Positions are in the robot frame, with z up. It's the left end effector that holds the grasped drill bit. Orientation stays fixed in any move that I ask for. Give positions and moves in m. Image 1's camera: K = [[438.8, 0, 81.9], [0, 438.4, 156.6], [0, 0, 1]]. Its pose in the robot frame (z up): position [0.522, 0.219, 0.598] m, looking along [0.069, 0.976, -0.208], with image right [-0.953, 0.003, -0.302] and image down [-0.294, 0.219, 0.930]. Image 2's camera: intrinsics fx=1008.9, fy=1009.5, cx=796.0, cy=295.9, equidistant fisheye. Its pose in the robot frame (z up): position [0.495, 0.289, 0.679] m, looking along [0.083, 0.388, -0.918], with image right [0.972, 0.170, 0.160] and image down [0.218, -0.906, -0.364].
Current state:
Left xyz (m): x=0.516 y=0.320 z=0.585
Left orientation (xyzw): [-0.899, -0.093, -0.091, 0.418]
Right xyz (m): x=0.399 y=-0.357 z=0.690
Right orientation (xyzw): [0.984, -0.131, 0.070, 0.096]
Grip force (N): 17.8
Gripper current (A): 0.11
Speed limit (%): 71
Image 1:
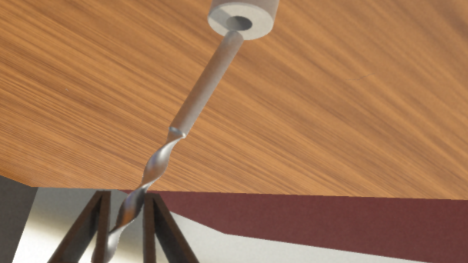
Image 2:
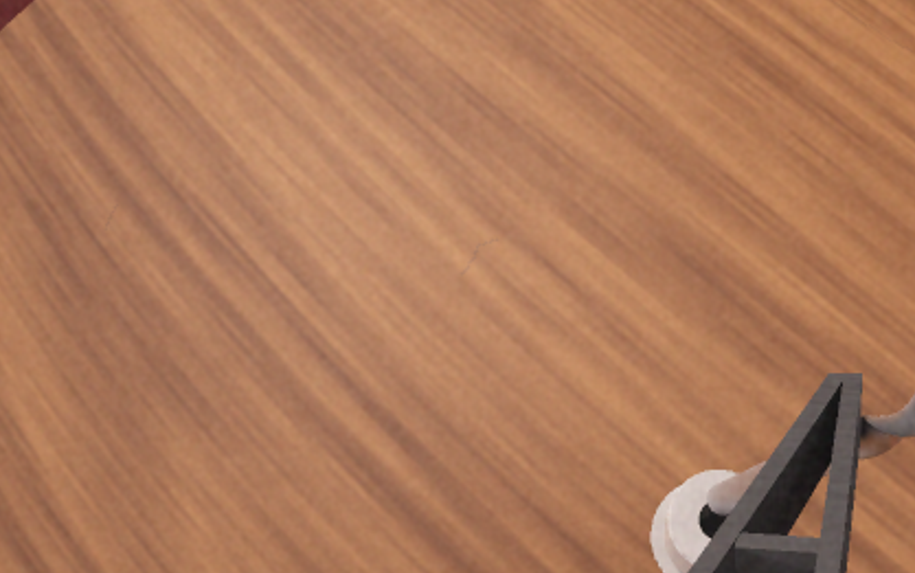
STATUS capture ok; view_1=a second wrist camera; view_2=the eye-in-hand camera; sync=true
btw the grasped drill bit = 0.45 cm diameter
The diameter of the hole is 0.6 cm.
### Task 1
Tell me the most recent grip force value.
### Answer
17.8 N

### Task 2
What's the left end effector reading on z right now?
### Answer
0.585 m
